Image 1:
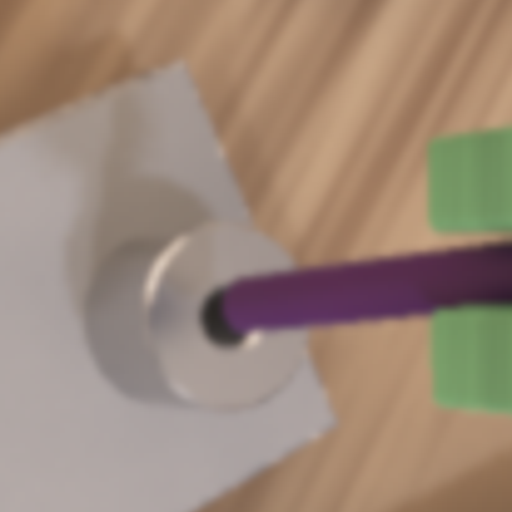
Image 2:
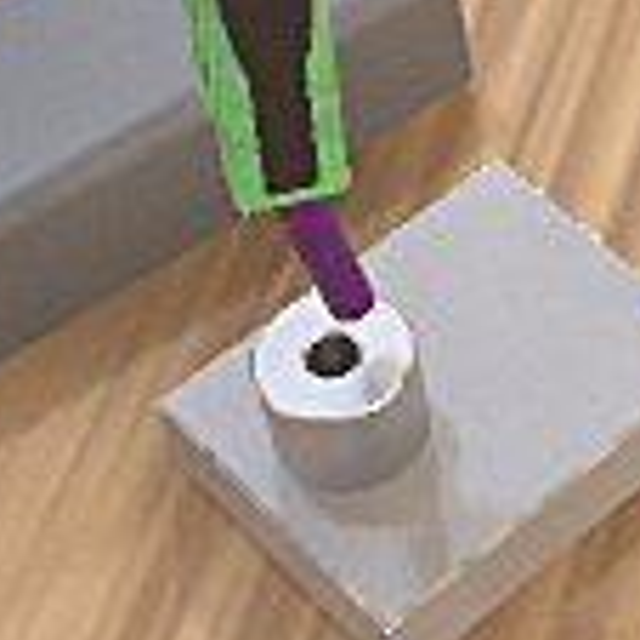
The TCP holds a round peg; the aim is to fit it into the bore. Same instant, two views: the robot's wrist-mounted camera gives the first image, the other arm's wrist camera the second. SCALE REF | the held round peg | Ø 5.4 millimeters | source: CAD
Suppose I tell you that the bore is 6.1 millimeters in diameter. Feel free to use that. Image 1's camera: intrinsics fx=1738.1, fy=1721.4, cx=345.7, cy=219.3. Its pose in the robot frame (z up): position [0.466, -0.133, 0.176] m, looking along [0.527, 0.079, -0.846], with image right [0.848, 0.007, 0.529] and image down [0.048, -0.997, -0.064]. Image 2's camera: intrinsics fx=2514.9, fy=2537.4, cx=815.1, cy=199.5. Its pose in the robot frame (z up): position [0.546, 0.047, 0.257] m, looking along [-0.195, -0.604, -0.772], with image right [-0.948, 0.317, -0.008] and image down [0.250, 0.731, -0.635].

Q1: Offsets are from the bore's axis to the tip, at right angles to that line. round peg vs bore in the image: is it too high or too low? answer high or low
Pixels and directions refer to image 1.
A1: high
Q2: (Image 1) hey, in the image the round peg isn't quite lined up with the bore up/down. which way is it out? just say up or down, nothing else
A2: up
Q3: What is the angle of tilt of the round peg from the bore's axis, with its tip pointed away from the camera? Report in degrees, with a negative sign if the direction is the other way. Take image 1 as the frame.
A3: -8
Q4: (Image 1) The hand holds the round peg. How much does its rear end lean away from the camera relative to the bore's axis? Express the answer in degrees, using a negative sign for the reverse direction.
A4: +8
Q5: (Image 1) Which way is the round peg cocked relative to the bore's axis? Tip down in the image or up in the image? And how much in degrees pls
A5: Down, 3°
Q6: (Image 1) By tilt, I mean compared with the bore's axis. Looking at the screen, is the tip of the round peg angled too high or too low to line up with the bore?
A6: Too low
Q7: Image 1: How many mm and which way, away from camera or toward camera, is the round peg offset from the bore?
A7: 3 mm toward the camera.
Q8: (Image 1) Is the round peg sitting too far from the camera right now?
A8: No
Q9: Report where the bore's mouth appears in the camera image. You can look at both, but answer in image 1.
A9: (231, 316)
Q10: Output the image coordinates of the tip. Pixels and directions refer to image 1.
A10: (246, 304)
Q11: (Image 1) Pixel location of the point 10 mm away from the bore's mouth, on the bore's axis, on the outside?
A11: (283, 314)
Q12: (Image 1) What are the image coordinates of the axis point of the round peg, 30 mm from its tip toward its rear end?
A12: (475, 277)
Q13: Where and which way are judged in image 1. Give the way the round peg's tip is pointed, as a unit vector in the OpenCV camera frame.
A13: [-0.64, 0.11, 0.76]
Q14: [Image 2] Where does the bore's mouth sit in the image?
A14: (332, 353)
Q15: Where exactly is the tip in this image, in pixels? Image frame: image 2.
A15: (351, 301)
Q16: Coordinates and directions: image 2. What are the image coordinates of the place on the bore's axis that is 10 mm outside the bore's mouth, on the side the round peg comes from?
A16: (318, 299)
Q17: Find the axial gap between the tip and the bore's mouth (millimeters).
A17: 9 mm
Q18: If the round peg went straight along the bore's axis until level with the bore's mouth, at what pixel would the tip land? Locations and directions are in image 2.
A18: (363, 351)
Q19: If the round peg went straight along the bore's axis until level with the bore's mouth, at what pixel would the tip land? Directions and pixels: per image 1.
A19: (201, 306)
